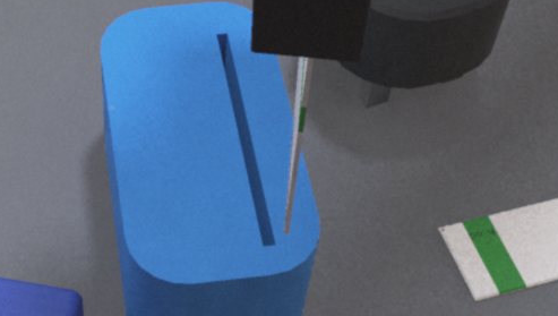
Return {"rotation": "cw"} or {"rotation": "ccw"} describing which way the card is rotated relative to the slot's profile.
{"rotation": "cw"}
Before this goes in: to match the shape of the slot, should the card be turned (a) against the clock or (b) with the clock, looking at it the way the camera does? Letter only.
a
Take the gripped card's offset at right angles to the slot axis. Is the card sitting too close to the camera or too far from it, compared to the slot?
Too close
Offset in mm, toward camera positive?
5.0 mm
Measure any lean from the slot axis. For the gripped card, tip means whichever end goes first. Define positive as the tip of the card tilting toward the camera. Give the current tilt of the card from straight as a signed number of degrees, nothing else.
3
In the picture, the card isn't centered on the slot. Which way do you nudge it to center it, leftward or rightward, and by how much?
Leftward, 10.2 mm
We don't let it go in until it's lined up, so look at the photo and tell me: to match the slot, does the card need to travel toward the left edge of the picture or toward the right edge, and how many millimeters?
Toward the left edge, 10.2 mm
